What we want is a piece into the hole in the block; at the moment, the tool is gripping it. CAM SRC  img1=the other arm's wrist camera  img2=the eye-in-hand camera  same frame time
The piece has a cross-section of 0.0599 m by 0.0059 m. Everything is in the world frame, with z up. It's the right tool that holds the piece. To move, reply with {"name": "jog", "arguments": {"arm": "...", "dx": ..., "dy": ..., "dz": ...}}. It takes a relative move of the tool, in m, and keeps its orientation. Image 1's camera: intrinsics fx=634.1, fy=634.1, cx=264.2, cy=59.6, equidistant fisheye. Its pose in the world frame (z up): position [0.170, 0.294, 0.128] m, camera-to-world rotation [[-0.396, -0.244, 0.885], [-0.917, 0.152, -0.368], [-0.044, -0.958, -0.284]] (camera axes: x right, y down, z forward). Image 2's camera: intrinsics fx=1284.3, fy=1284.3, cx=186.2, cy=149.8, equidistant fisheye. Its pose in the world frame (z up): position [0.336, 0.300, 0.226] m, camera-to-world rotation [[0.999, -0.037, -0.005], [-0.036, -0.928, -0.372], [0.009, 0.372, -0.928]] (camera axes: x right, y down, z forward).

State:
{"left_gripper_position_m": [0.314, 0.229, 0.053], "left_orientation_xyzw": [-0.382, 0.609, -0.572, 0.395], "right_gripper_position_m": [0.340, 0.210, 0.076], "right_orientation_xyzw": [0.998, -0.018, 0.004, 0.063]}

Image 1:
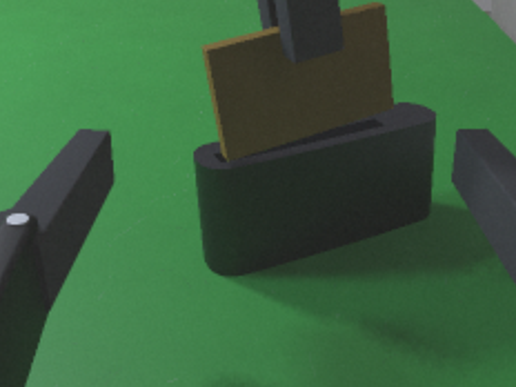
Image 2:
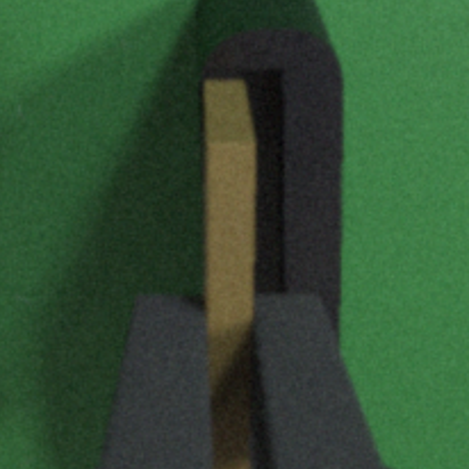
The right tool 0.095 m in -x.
{"name": "jog", "arguments": {"arm": "right", "dx": -0.095, "dy": 0.000, "dz": 0.000}}
